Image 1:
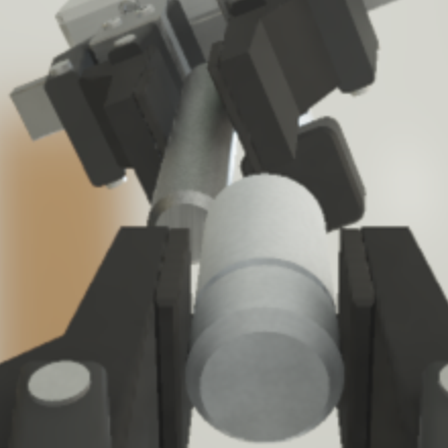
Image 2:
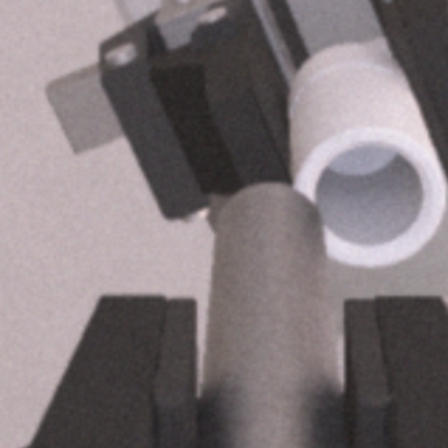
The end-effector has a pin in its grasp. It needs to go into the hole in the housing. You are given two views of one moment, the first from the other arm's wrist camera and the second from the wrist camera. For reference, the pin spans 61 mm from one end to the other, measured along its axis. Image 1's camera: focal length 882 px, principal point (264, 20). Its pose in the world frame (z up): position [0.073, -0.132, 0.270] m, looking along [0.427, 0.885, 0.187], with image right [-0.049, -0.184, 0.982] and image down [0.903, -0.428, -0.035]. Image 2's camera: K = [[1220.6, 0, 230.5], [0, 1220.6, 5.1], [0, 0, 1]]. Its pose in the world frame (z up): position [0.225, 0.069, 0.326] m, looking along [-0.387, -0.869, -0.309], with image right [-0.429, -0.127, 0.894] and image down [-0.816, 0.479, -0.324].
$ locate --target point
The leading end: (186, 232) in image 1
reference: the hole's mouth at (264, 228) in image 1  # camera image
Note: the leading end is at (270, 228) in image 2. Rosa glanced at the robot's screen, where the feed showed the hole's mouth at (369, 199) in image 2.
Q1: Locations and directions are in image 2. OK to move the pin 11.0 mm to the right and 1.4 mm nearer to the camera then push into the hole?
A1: Yes. It's already straight, so go ahead.
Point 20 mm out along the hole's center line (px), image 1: (264, 166)
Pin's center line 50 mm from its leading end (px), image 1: (208, 106)
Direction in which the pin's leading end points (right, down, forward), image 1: [0.00, 0.26, -0.97]
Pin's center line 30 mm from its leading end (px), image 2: (270, 383)
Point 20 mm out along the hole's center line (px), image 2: (387, 288)
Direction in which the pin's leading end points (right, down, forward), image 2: [0.03, -0.26, 0.97]
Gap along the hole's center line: 1.9 mm
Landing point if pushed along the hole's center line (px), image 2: (269, 220)
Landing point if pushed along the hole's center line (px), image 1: (185, 239)
